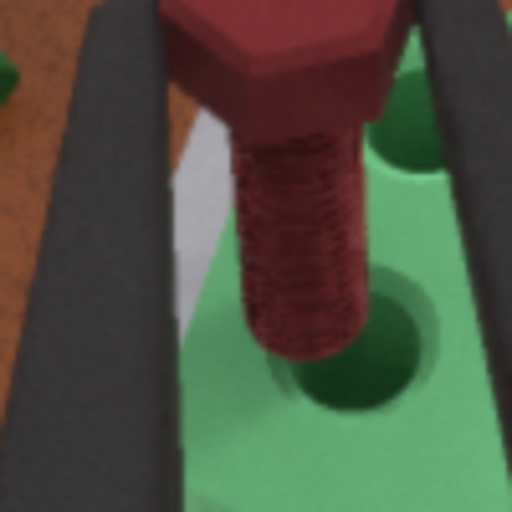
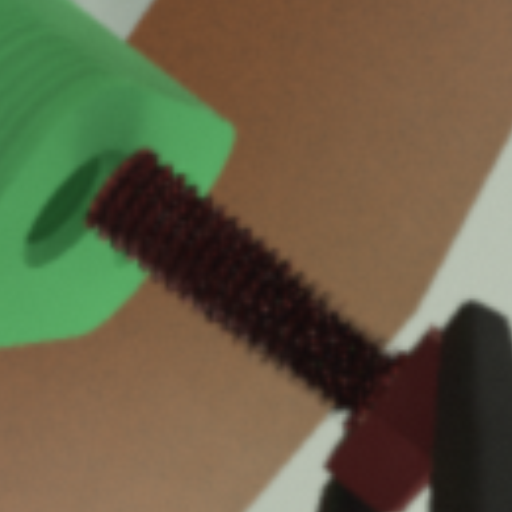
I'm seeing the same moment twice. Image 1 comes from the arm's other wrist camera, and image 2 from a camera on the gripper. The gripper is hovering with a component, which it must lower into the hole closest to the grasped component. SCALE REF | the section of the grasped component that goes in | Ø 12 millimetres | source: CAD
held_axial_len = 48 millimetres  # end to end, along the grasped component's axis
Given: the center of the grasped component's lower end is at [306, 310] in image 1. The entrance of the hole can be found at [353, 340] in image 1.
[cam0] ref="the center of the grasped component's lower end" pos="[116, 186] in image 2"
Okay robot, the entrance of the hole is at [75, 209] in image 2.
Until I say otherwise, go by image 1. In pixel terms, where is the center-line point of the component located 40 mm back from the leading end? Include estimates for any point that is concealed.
[290, 31]
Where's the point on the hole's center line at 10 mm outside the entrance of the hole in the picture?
[346, 286]
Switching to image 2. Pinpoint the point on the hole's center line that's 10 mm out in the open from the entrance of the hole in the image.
[142, 263]
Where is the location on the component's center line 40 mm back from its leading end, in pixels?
[395, 406]
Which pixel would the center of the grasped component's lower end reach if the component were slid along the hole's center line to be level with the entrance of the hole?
[102, 175]
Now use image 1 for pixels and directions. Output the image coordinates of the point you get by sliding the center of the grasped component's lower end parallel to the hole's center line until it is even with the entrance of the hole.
[308, 321]
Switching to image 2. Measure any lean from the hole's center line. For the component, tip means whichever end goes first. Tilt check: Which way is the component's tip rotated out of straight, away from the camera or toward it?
The tip is rotated 6.2° toward the camera.
